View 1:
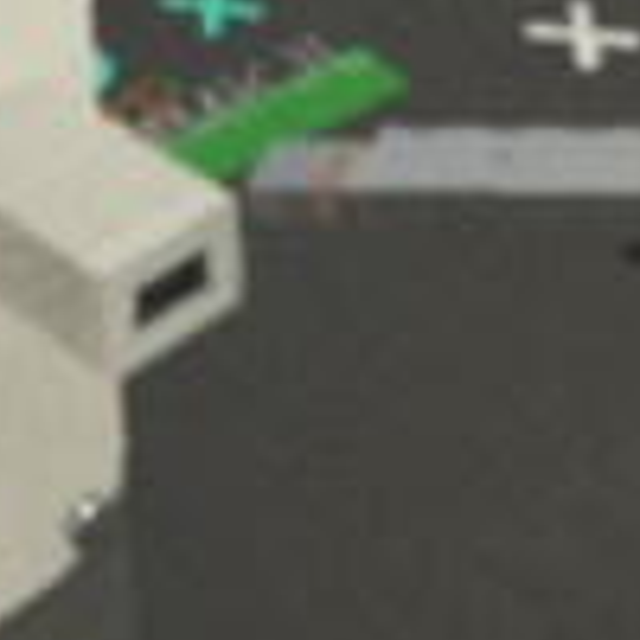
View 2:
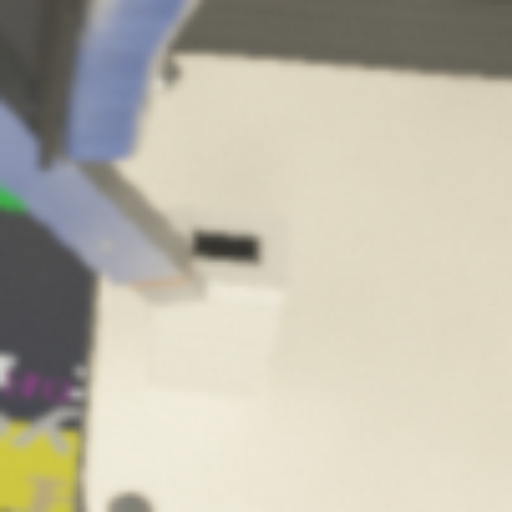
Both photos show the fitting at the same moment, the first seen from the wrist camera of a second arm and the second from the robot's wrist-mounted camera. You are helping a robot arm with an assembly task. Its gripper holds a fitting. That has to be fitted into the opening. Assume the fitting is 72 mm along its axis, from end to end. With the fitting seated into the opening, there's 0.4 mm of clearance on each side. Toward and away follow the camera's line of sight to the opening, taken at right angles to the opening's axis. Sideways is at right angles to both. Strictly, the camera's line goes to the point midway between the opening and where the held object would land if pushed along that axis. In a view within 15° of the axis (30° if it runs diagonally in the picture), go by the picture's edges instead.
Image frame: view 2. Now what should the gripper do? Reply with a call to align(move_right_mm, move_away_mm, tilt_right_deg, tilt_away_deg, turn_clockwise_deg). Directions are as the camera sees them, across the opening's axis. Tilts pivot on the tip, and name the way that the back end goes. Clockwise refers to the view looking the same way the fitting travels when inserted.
align(3.8, 10.4, 24, 16, 0)
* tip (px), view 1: [262, 180]
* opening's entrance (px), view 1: [172, 289]
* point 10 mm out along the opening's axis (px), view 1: [265, 351]
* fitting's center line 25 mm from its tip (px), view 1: [595, 186]
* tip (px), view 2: [180, 292]
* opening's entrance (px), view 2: [225, 246]
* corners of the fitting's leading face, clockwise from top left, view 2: [152, 283], [208, 277], [208, 301], [152, 307]
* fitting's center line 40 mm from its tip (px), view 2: [10, 128]
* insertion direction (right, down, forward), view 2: [0.03, 0.64, 0.77]
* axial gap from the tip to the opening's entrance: 4.9 mm
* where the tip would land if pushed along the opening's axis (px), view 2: [176, 317]
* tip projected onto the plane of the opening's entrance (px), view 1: [215, 151]
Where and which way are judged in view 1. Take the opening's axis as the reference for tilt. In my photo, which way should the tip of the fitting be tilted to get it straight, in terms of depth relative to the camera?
Away from the camera
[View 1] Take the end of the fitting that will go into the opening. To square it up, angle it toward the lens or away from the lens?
Away from the lens
